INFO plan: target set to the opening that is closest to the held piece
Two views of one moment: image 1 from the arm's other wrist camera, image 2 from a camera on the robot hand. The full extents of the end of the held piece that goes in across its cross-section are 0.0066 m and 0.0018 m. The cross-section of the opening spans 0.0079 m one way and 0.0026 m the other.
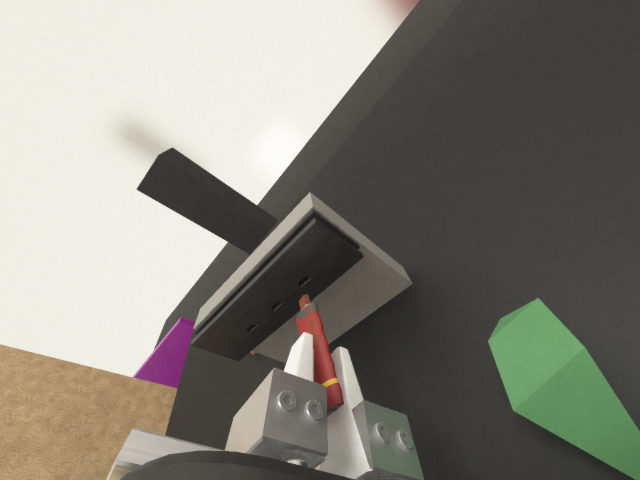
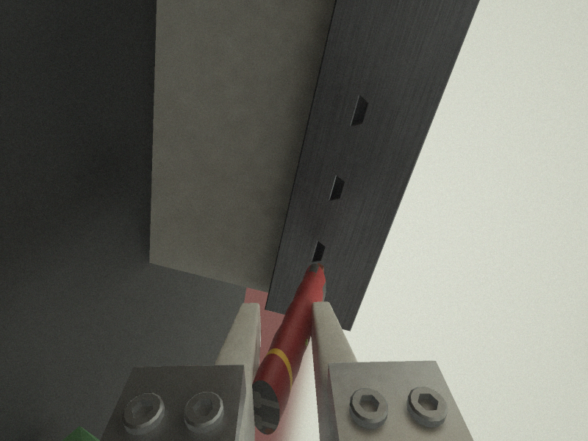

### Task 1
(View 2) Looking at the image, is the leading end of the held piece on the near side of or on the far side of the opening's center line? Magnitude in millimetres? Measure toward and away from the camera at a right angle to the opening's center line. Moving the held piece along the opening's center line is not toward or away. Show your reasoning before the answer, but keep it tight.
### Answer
View 2: leading end at (320, 272), opening at (318, 252)
View 1: leading end at (302, 298), opening at (304, 281)
Let g be the gap along the axis, d the offset away from view 2's camera, and s the offset to the right in view 2
s ≈ 1.3 mm
In view 2 it looks 5.7 mm out along the axis: 0.52 g + 0.85 d - 0.01 s = 5.7
In view 1 it looks 7.8 mm out along the axis: 0.7 g - 0.58 d - 0.42 s = 7.8
Solving: g = 11.6 mm, d = -0.4 mm
Answer: 0.4 mm to the near side
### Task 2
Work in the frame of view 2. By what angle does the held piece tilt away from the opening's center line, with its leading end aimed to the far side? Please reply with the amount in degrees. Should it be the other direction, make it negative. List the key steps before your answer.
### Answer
Leading end at (320, 272)
30 mm back along its center line: (291, 343)
If it were straight, that would be at (313, 349)
The difference has a component of 1.8 px to the near side
At about 3.31 px/mm, that's 1.8 / 3.31 = 0.5 mm
Its rear end leans asin(0.5 / 30) = 1° that way, so its leading end points to the far side
Answer: +1
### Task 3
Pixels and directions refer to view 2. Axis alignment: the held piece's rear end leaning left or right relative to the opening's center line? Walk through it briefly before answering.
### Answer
Leading end at (320, 272)
30 mm back along its center line: (291, 343)
If it were straight, that would be at (313, 349)
The difference has a component of 23.0 px left
At about 4.51 px/mm, that's 23.0 / 4.51 = 5.1 mm
Its rear end leans asin(5.1 / 30) = 10° that way, so its leading end points right
Answer: left
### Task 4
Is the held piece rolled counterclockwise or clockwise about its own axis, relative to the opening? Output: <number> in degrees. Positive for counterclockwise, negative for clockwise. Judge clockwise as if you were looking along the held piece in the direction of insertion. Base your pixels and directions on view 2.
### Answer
+12
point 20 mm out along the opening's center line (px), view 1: (307, 312)
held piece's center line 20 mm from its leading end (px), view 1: (312, 337)
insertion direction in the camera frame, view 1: [-0.12, -0.57, 0.81]
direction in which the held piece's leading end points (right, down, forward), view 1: [-0.24, -0.64, 0.73]
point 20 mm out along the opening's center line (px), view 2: (314, 290)
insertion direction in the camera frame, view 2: [0.12, -0.44, 0.89]
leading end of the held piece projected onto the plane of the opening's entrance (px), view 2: (322, 252)
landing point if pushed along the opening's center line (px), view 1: (301, 280)
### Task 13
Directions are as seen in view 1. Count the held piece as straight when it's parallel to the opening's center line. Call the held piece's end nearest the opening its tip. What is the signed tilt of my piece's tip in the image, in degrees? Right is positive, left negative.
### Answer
-7°
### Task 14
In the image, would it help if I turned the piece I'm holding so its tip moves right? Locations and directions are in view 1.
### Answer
Yes
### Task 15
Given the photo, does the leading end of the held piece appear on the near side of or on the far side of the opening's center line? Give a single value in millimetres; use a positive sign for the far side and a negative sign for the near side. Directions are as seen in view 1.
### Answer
-0.4
